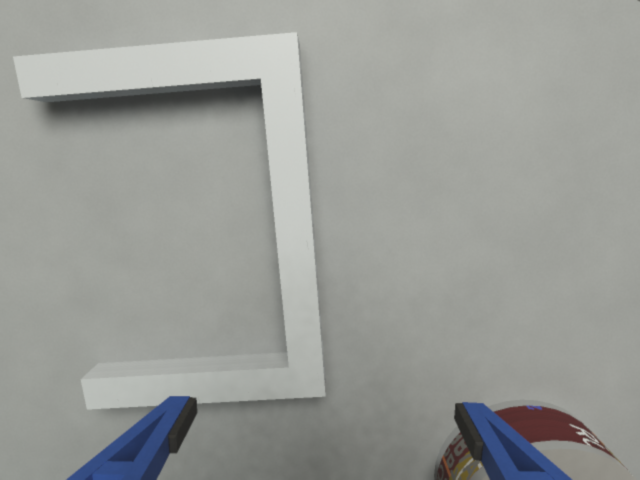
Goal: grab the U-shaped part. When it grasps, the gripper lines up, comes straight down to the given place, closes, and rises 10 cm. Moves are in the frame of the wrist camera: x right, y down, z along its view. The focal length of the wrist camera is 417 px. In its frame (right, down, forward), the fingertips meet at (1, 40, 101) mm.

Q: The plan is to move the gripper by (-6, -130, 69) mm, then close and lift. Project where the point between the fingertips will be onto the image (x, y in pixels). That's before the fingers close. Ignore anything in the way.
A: (307, 19)

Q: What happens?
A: The fingers miss it, and close on air.

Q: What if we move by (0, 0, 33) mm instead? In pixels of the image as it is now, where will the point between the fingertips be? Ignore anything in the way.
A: (323, 365)

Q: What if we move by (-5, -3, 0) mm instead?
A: (304, 394)

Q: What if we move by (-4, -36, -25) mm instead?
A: (302, 264)
